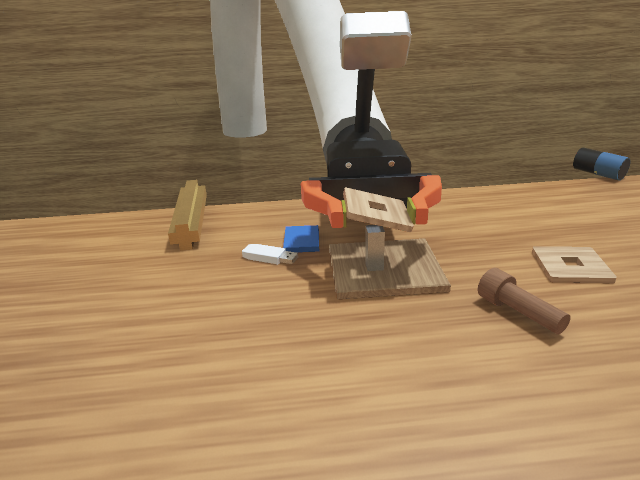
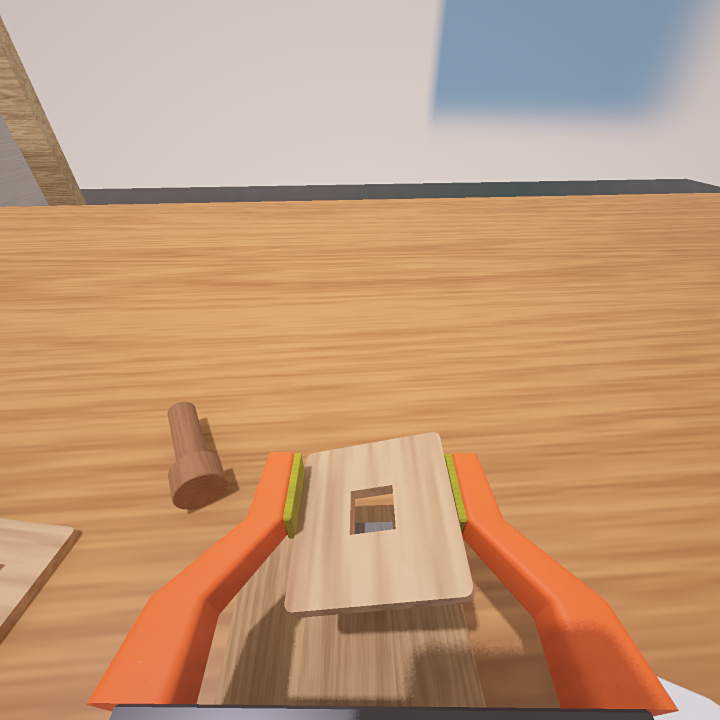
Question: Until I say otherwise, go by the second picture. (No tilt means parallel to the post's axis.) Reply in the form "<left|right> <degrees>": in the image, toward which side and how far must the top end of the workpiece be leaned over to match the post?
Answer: right 16.0
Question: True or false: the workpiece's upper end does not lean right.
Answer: true
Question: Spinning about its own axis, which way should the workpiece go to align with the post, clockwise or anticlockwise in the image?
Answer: It should go anticlockwise.
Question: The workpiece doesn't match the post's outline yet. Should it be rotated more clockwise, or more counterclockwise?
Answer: It should be rotated more counterclockwise.
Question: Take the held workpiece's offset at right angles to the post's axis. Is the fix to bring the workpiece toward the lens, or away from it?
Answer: Toward the lens, 0.8 mm.
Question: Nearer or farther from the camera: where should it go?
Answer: nearer
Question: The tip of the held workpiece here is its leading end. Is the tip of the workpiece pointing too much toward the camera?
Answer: No
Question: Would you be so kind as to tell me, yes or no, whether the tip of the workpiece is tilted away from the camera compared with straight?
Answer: Yes
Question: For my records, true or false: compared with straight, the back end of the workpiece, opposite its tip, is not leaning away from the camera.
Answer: True
